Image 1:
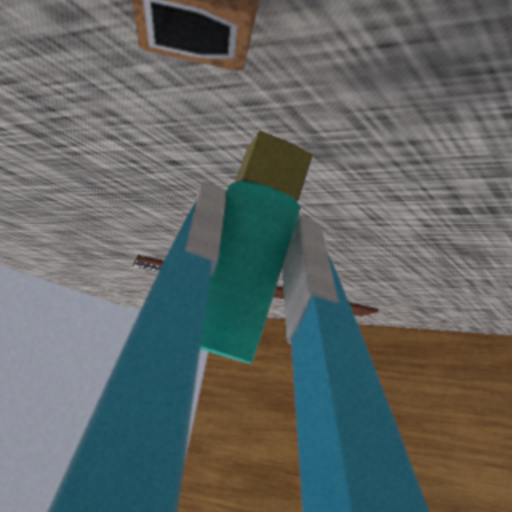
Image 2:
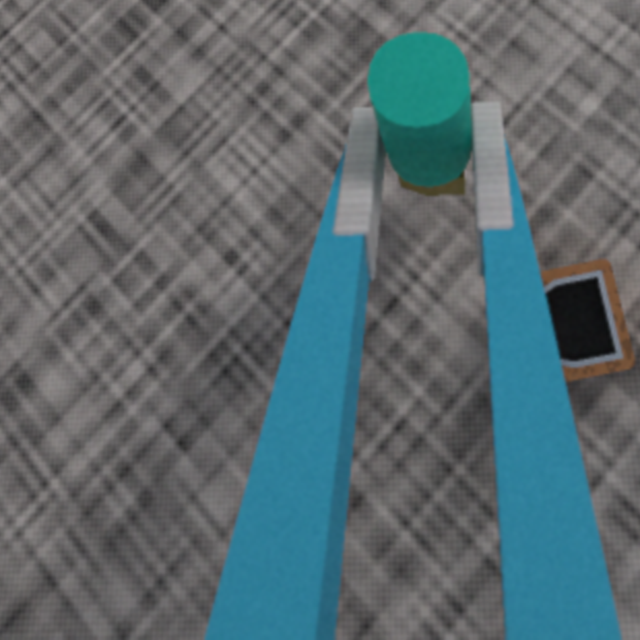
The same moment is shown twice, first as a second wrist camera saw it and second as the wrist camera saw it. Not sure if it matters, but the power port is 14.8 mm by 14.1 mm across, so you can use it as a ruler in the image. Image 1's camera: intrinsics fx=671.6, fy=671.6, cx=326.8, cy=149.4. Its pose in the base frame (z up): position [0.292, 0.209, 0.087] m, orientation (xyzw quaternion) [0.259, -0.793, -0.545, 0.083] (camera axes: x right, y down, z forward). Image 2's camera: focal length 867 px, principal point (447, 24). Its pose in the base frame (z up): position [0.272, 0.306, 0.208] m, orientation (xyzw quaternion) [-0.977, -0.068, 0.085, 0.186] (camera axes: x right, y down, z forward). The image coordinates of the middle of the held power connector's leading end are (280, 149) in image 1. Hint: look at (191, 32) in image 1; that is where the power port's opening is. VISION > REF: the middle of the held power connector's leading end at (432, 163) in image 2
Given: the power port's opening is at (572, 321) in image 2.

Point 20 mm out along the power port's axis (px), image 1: (164, 131)
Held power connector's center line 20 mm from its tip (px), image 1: (253, 229)
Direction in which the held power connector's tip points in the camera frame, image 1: [0.27, -0.89, 0.35]
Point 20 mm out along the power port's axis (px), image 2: (571, 314)
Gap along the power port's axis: 3.7 mm
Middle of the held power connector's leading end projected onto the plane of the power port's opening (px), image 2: (435, 167)
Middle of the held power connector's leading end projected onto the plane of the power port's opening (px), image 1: (283, 135)

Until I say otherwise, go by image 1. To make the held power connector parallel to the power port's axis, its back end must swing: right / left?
Right

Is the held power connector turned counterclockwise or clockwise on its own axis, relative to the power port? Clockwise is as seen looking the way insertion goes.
Clockwise

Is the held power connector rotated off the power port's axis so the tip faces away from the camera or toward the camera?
Toward

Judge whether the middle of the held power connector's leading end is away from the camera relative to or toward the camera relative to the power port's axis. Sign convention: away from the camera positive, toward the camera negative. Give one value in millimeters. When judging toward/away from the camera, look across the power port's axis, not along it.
35.9

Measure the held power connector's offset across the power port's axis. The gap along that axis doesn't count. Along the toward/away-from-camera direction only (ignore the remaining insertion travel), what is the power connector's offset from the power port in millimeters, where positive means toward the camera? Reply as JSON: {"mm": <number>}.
{"mm": -35.9}

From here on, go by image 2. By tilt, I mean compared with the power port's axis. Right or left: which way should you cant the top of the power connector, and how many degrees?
Left, 6.1 degrees

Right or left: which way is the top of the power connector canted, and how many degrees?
Right, 6.1 degrees
